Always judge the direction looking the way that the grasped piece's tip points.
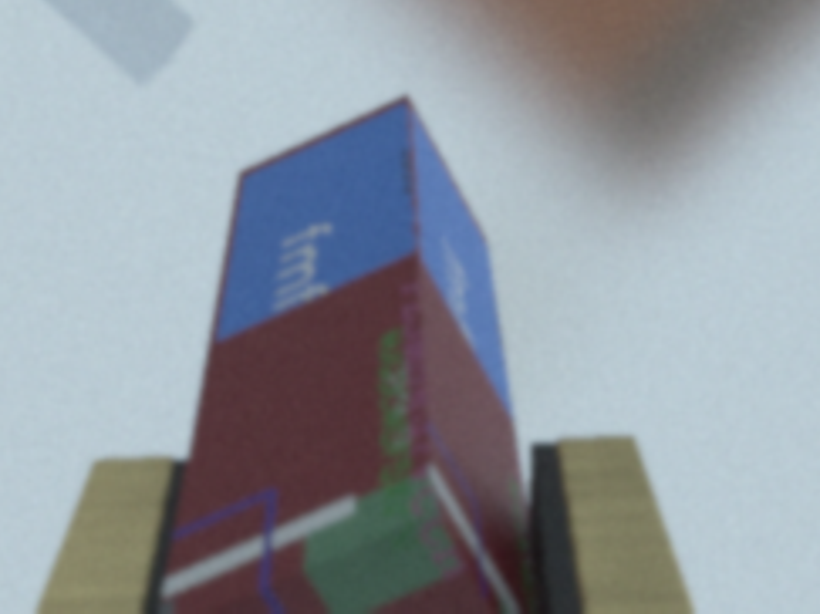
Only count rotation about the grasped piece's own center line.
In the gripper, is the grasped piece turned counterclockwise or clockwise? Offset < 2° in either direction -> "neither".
counterclockwise
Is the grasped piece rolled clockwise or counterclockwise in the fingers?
counterclockwise
